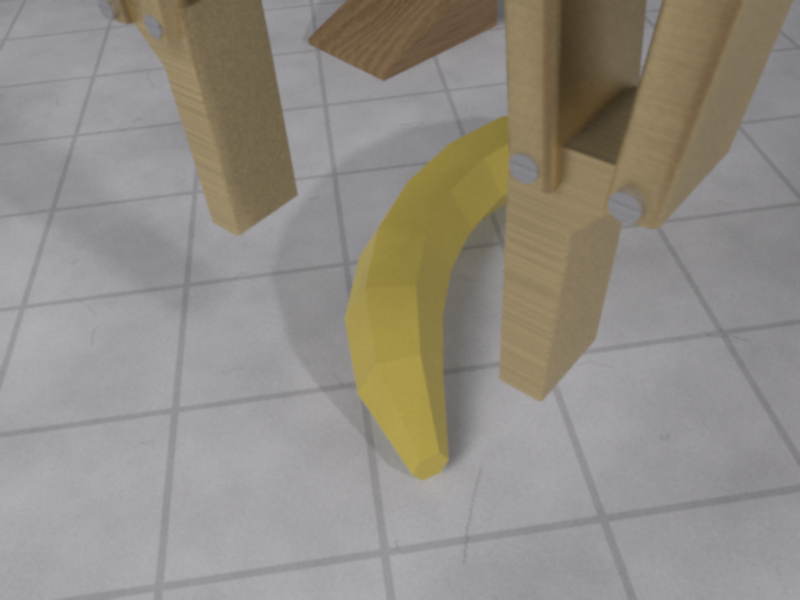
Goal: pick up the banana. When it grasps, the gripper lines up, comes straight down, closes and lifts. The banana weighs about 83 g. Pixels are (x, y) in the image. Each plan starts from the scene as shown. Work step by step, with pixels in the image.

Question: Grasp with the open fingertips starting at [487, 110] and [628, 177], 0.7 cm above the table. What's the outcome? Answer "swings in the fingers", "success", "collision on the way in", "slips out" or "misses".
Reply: Way in: clear.
The fingers overlap it by 1.6 cm from their tips.
Width at the pads: 2.7 cm
Once gripped, the pads press on it about 5° from head-on.
Weight: about 83 g
Center of mass: [456, 227], 7.0 cm horizontally from the middle of where it's gripped
The pads can hold that.
Answer: success

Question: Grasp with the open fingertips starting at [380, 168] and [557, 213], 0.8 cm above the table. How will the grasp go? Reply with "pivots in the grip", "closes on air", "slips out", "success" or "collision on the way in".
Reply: Way in: clear.
The fingers overlap it by 1.8 cm from their tips.
Width at the pads: 3.4 cm
Once gripped, the pads press on it about 5° from head-on.
Weight: about 83 g
Center of mass: [456, 227], 2.6 cm horizontally from the middle of where it's gripped
The pads can hold that.
Answer: success

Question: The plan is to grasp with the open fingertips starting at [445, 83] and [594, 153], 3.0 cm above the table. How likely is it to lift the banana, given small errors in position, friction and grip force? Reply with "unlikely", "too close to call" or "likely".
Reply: Way in: clear.
Between the pads: nothing. They close 0.4 cm short of it.
Answer: unlikely
